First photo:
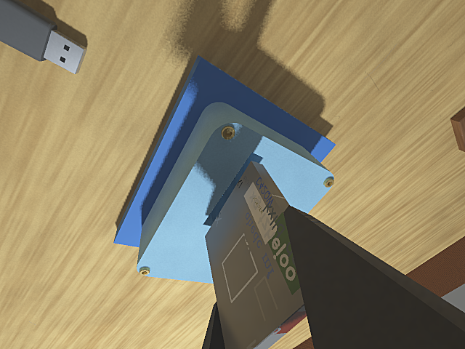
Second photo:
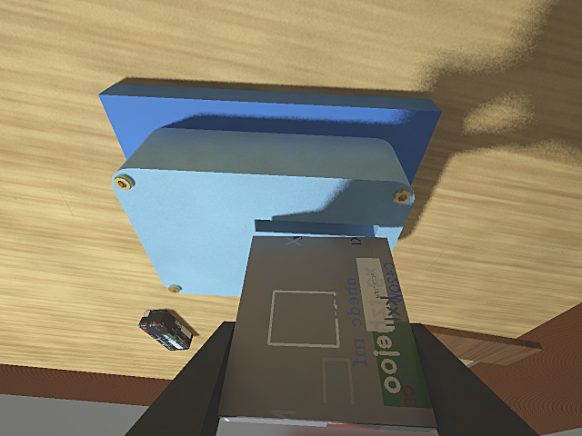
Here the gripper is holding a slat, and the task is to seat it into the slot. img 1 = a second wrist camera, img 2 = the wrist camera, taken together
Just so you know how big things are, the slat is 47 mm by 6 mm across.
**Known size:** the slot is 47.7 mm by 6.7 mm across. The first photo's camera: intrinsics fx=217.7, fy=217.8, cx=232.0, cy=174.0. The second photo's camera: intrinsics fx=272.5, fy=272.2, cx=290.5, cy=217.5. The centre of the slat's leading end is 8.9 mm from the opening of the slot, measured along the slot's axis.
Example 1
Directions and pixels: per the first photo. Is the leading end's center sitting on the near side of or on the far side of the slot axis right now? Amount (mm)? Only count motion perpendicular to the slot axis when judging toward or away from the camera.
2 mm to the near side

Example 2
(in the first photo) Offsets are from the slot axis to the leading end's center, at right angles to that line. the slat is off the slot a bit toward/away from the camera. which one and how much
toward, 2 mm

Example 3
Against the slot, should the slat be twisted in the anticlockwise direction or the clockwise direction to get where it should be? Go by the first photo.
clockwise

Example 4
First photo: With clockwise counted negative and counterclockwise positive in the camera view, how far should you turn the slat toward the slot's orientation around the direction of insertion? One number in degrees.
-4°

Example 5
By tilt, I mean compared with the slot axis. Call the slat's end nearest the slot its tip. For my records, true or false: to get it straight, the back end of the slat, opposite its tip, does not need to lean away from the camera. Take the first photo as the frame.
True

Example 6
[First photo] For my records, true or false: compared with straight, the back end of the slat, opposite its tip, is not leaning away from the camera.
False

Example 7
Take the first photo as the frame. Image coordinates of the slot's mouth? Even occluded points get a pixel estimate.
(231, 193)

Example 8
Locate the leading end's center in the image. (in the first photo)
(231, 203)

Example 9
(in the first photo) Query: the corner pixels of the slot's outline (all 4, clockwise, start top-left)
(252, 152), (263, 157), (214, 227), (203, 224)

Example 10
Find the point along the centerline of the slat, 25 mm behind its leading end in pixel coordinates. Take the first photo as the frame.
(247, 248)

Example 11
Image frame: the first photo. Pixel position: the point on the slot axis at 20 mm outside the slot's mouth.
(241, 222)

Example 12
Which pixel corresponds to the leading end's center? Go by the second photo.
(318, 241)

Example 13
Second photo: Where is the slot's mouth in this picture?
(316, 228)

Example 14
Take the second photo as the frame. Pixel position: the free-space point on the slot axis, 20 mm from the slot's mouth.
(318, 271)

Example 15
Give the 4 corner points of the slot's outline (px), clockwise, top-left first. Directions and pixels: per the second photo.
(254, 219), (379, 225), (375, 237), (255, 231)

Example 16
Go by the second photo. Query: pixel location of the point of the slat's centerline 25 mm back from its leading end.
(320, 306)

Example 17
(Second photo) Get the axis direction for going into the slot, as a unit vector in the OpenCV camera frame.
[0.04, -0.69, 0.72]

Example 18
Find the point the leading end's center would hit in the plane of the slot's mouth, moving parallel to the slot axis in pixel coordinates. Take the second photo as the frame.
(317, 224)

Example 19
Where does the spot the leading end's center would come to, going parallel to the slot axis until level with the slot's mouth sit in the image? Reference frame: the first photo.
(227, 191)
